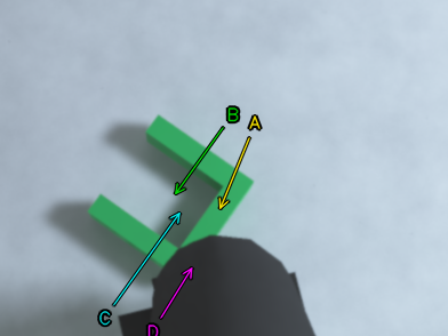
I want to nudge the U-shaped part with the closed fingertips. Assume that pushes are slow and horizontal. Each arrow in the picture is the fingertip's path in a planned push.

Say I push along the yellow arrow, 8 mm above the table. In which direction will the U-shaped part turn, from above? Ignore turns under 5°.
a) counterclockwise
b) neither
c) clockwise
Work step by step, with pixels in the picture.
The push goes from (249, 137) to (220, 208).
In the picture, it goes mostly down.
The center of mass is at (180, 206).
The push's line passes right of the center of mass.
Pushing down, right of the center of mass, turns it clockwise.
Answer: c
